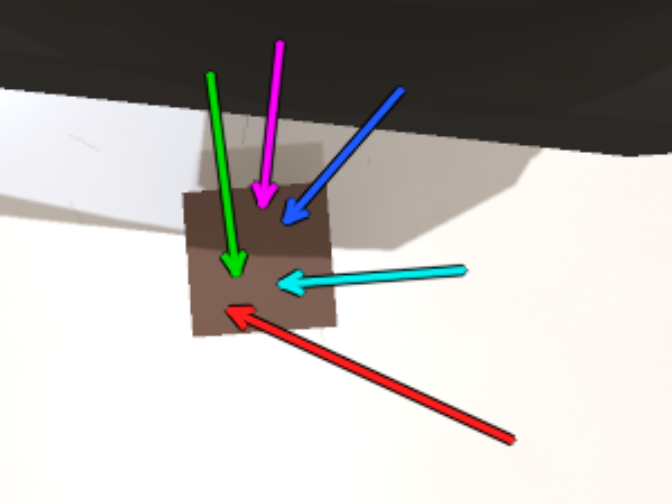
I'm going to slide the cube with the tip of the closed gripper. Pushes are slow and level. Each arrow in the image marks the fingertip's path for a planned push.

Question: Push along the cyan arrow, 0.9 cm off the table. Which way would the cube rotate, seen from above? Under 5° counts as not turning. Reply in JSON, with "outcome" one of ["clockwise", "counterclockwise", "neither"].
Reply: {"outcome": "clockwise"}
